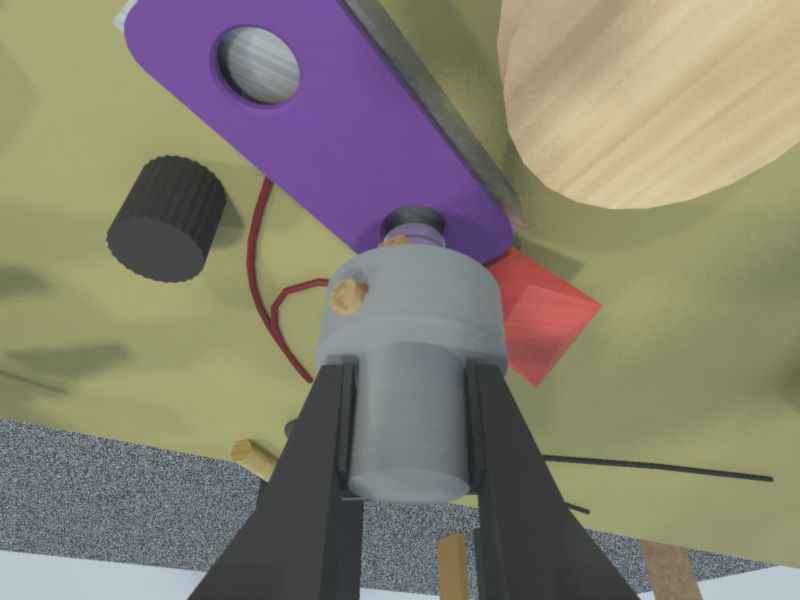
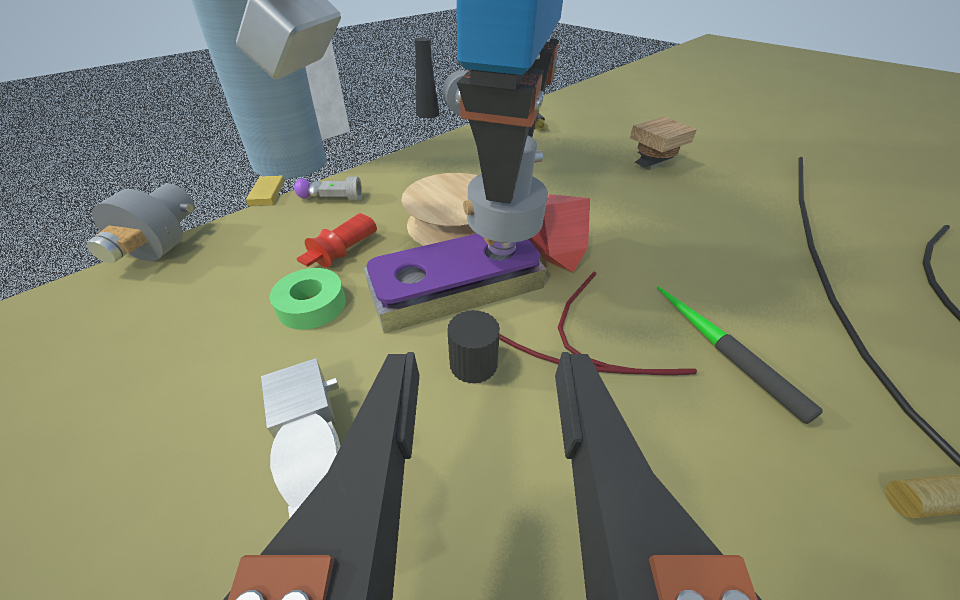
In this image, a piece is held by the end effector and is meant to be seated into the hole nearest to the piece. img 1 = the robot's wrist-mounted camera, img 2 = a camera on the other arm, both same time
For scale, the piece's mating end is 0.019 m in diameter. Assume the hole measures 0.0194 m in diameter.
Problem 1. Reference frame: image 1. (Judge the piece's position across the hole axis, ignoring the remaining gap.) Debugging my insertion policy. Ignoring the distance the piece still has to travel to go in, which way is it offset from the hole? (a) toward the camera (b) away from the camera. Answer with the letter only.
b
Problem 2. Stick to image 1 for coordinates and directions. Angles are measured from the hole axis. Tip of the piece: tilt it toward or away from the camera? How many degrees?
Away, 3°
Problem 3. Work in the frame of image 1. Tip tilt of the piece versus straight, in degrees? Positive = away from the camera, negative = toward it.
-3°
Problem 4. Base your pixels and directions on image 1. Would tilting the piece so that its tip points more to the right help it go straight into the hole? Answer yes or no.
no
